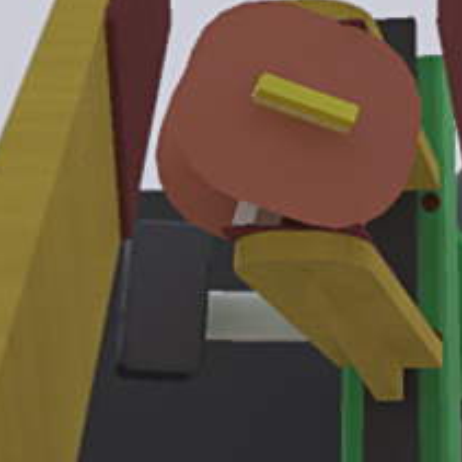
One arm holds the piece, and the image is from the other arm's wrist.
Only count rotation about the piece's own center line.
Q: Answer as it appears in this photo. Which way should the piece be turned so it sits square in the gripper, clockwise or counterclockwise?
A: Counterclockwise
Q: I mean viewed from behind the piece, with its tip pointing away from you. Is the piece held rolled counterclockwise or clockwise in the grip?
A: Counterclockwise
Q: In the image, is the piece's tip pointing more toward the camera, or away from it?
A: Toward
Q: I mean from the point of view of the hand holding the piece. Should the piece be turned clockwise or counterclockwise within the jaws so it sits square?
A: Clockwise
